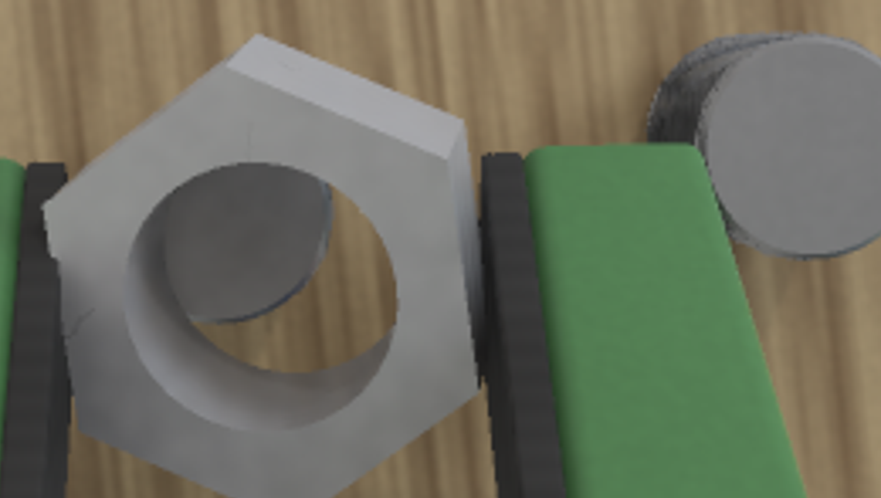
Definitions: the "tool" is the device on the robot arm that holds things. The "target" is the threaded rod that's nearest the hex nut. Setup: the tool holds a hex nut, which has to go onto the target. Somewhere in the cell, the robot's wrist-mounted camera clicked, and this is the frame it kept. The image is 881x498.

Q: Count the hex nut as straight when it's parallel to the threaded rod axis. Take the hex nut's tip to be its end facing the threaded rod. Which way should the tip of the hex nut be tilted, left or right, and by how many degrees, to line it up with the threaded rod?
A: Left, 8.6 degrees

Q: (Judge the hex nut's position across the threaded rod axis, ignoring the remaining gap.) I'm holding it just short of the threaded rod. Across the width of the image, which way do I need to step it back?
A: To the left.

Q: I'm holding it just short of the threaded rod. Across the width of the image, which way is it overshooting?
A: To the right.

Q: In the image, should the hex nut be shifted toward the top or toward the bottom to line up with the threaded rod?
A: Toward the top

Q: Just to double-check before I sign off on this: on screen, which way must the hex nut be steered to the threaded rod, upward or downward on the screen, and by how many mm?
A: Upward, 1.6 mm

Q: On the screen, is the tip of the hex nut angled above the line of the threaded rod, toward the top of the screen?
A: Yes

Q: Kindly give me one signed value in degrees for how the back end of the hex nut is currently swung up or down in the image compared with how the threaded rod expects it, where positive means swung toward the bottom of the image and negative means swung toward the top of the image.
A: +8.7°

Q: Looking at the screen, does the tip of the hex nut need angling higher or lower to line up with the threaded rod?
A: Lower
